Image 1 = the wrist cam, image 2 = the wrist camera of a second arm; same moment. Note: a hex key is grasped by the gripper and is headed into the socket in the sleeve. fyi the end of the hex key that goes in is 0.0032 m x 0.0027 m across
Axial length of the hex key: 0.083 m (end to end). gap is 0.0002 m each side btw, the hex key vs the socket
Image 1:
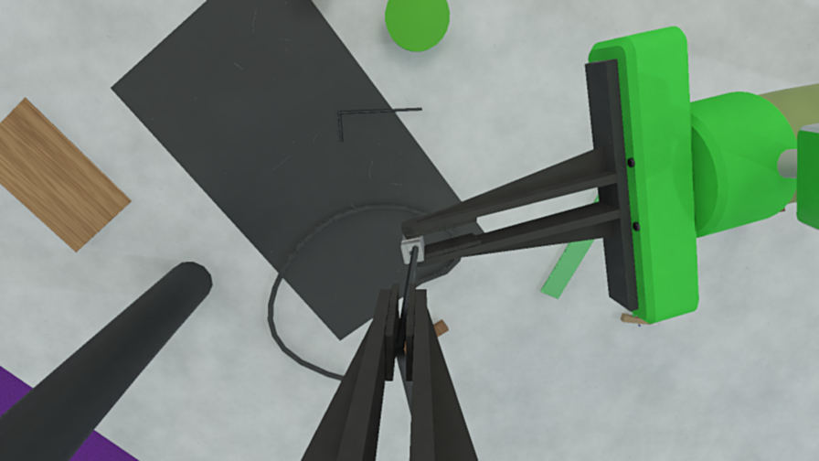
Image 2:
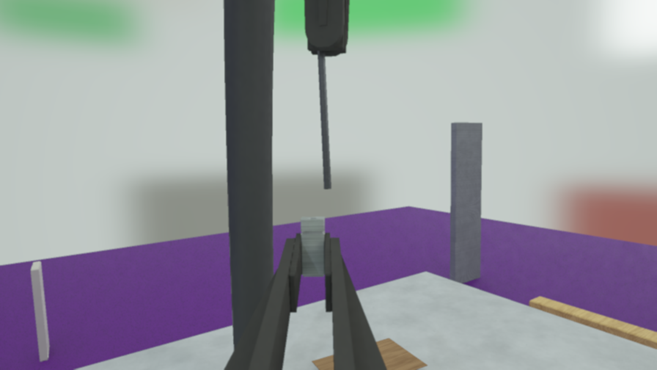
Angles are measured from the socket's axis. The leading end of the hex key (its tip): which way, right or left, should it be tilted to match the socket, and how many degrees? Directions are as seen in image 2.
Left, 2°
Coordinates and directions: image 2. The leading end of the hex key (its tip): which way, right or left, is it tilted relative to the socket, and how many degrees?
Right, 2°
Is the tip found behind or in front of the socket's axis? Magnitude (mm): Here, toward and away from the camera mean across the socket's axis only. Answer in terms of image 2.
3.5 mm in front
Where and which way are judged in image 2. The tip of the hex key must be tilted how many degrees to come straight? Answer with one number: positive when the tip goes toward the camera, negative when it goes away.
-2°
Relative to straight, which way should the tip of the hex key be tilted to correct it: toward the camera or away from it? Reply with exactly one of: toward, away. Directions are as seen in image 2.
away
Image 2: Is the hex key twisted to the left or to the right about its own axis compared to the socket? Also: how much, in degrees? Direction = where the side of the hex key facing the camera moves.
Unclear from this view: somewhere between 21° left and 16° right. I'd look again from closer, or from another side.
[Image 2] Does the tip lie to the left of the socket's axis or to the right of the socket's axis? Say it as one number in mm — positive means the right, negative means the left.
+6.4
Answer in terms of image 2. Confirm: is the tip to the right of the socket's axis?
Yes
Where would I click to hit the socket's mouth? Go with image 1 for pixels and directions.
[412, 253]
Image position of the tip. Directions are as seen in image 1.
[415, 248]
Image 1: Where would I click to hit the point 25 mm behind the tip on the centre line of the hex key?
[411, 271]
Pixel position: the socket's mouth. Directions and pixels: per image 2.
[312, 218]
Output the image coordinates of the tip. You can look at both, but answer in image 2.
[327, 189]
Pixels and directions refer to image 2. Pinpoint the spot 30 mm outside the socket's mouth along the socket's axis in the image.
[311, 146]
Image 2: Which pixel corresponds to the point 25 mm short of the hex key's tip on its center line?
[324, 128]
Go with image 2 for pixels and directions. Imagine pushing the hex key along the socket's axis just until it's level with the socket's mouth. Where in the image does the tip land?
[328, 219]
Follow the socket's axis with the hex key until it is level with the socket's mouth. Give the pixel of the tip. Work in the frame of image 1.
[416, 239]
